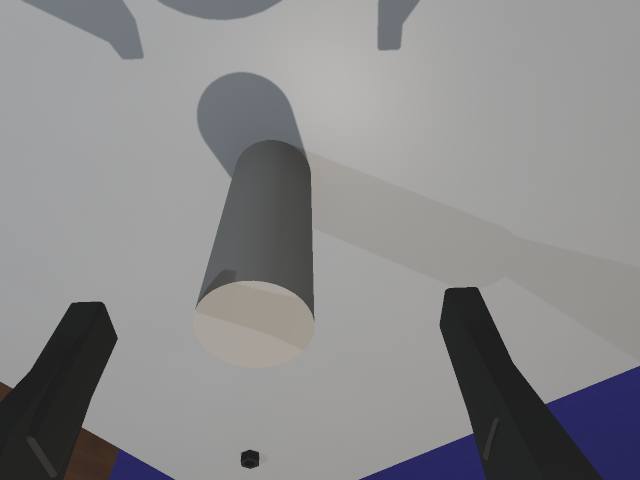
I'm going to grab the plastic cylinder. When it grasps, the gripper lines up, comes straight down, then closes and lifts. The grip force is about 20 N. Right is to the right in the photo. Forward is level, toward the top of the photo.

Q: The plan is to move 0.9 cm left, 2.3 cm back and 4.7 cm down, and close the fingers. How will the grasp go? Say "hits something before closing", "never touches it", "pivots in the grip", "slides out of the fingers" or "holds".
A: holds

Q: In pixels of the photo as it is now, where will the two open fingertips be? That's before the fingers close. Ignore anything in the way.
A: (148, 274) and (372, 266)

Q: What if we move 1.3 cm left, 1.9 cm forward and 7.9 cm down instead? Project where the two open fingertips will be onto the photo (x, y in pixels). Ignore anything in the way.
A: (136, 121) and (356, 113)

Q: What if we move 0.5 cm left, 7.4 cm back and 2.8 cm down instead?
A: (175, 411) and (381, 403)

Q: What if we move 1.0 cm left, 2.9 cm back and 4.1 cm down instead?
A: (146, 298) and (371, 289)

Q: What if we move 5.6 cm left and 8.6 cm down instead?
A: (41, 164) and (242, 156)

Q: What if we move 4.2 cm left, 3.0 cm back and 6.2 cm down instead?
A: (75, 264) and (279, 256)

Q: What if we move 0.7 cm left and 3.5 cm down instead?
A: (128, 236) and (389, 226)

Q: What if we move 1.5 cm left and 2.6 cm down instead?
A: (90, 256) and (367, 245)

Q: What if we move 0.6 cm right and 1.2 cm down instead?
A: (151, 287) and (453, 275)
